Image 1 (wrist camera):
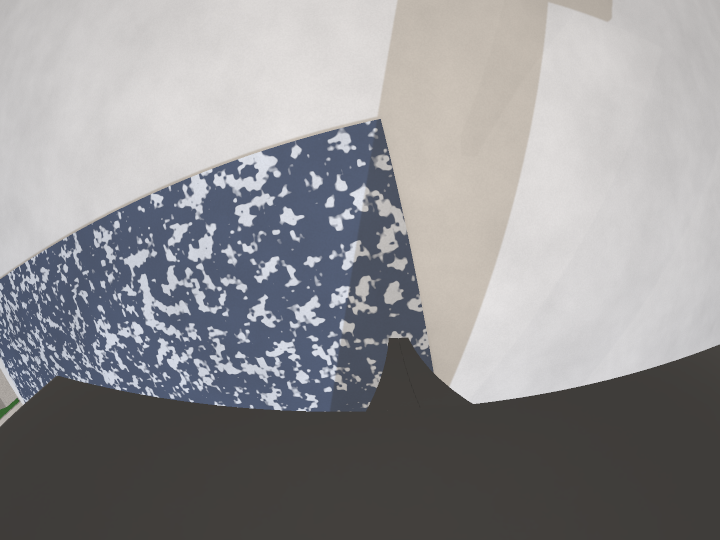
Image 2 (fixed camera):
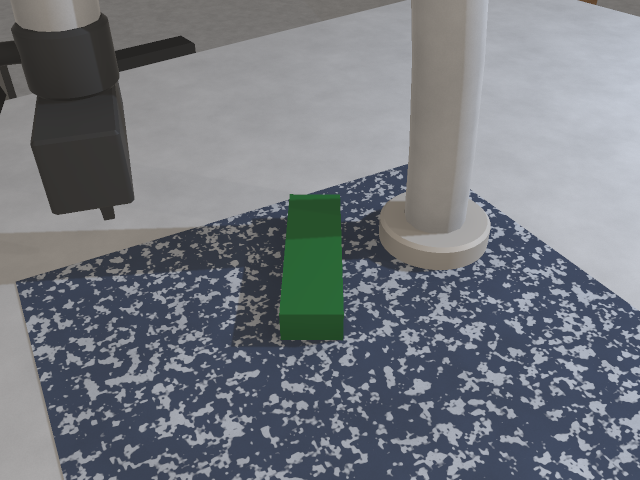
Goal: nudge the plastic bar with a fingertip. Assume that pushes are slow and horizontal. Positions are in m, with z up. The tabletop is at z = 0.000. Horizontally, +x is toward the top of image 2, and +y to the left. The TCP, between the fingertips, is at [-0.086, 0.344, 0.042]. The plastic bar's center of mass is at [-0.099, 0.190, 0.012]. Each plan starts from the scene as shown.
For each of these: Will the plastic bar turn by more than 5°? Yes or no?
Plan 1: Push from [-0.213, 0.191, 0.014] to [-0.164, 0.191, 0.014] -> No
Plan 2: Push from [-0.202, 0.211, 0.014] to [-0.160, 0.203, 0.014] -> No
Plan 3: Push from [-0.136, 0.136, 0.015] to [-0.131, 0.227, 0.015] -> Yes
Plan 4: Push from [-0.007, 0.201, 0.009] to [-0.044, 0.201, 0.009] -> No
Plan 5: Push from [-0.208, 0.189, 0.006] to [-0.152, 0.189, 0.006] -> No
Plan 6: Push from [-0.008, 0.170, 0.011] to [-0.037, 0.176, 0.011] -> No
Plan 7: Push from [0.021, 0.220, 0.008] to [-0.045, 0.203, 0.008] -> No
